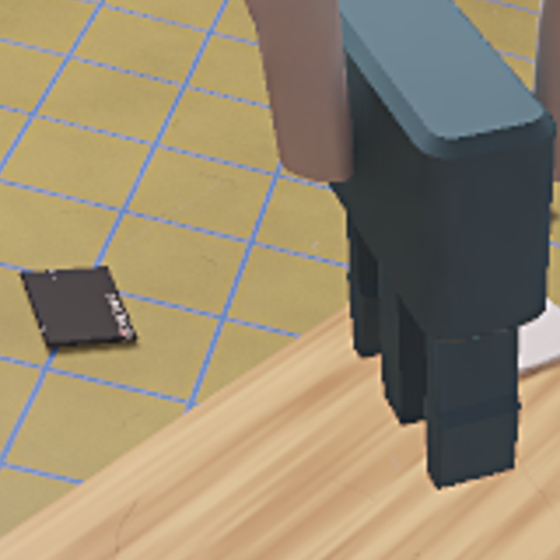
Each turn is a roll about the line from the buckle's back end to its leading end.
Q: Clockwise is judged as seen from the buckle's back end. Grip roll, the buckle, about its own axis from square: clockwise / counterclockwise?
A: Counterclockwise

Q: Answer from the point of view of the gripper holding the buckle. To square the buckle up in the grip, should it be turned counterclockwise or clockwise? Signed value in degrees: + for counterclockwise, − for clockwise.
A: -22

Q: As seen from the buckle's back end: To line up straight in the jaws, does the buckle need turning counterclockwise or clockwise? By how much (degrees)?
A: Clockwise, 22°
